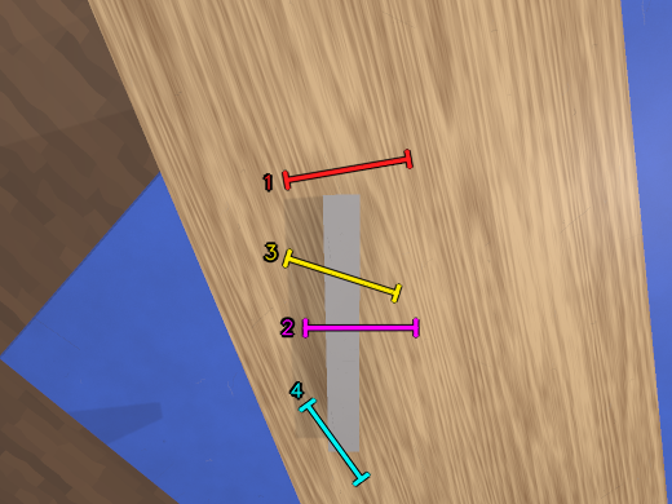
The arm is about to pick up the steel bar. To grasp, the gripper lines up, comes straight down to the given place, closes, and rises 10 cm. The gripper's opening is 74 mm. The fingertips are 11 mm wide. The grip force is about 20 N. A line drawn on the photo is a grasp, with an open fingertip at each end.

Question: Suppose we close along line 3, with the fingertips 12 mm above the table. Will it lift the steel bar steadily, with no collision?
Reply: No
